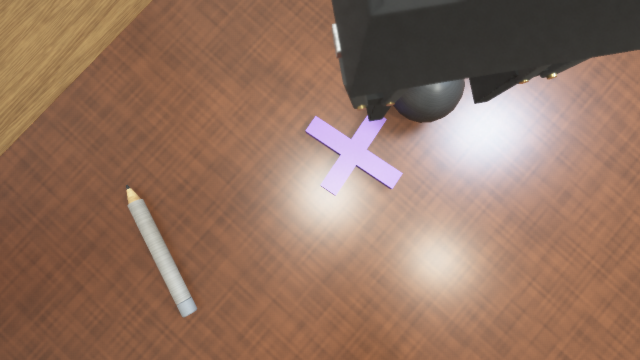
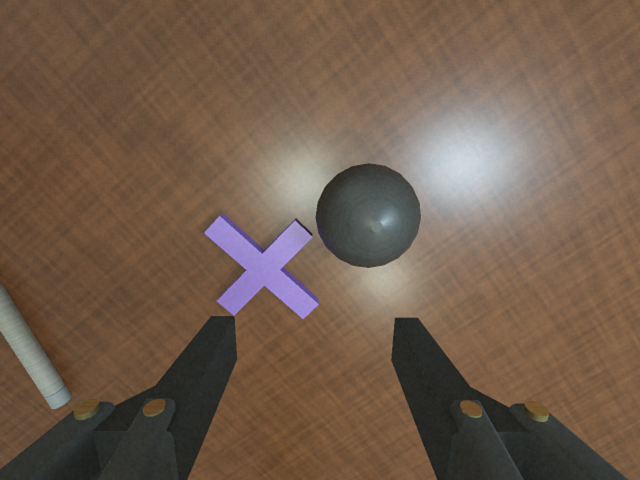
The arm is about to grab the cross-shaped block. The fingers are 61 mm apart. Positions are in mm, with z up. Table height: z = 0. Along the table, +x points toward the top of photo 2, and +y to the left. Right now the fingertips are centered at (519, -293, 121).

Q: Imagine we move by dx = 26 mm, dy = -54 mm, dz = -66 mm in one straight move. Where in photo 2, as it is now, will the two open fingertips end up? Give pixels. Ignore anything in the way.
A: (355, 233) and (459, 235)

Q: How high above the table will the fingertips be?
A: 55 mm

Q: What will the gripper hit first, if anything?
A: The ball

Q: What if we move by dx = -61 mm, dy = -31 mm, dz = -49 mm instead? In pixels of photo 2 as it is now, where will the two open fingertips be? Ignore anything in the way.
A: (316, 382) and (417, 382)

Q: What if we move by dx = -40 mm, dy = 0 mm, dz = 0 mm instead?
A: (242, 422) and (387, 423)

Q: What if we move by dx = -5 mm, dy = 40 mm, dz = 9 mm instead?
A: (119, 366) and (289, 367)
